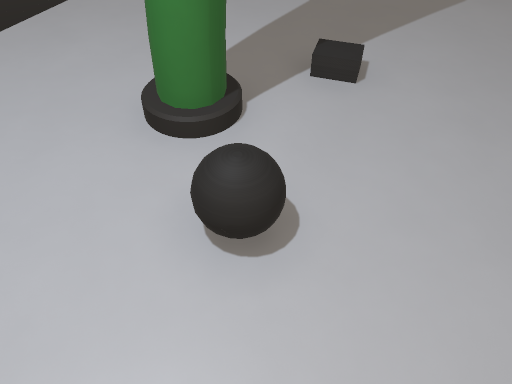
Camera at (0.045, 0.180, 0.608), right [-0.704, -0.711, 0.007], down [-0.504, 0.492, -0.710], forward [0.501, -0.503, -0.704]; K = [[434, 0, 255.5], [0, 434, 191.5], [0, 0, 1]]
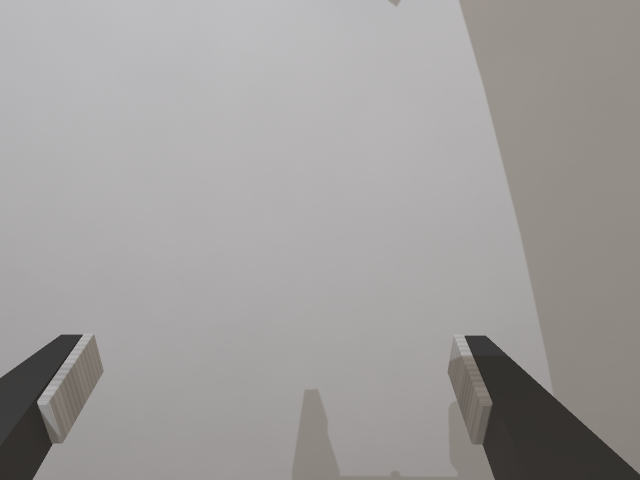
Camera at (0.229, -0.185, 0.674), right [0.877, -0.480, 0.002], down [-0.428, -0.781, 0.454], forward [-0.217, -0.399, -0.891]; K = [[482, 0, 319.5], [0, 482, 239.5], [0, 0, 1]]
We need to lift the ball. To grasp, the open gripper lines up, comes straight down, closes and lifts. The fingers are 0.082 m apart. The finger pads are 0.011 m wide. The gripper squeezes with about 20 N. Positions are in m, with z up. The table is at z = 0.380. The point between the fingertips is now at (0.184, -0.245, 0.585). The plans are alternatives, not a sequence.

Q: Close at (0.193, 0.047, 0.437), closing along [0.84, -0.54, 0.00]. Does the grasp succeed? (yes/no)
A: no

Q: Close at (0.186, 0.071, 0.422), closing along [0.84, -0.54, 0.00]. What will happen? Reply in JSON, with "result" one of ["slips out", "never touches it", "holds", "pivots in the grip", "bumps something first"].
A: {"result": "bumps something first"}
